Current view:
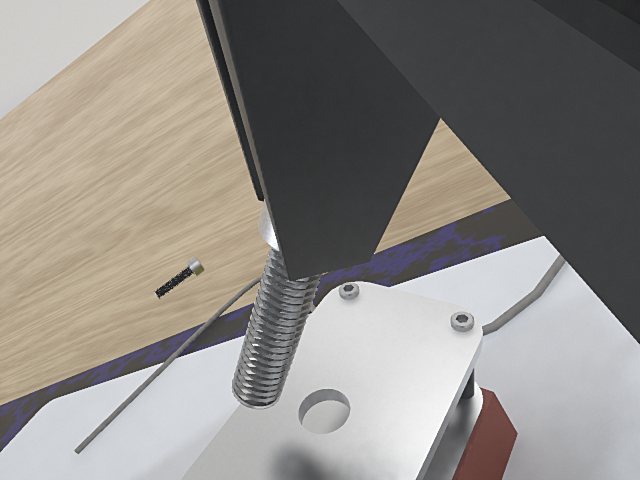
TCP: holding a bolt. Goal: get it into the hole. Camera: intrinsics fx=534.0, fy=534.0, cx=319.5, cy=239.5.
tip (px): [255, 390]
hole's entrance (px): [324, 410]
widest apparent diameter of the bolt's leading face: 49 px
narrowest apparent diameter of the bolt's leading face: 36 px
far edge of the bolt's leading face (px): [251, 372]
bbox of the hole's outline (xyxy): [298, 388, 350, 434]
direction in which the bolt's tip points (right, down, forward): [-0.28, 0.83, 0.48]
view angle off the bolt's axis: 44 degrees
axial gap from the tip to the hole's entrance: 13.2 mm
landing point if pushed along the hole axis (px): [271, 430]
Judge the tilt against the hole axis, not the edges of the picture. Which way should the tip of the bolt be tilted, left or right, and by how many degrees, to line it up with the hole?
Right, 27 degrees
